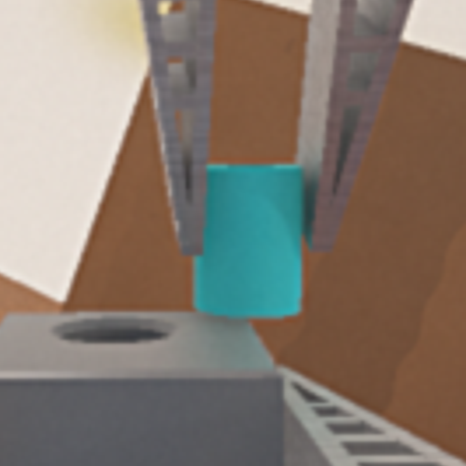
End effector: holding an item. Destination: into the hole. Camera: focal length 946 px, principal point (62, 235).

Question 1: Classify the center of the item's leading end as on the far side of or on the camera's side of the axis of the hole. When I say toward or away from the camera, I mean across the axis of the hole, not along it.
Far side
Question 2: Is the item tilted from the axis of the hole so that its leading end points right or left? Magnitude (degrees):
2° left
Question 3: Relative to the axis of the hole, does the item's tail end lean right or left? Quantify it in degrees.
2° right
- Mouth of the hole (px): (114, 329)
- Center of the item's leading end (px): (246, 308)
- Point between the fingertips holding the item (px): (248, 233)
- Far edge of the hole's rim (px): (118, 319)
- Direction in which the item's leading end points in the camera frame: [0.00, 0.99, 0.10]
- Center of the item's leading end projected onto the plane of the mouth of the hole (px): (246, 312)
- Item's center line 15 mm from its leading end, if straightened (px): (246, 227)
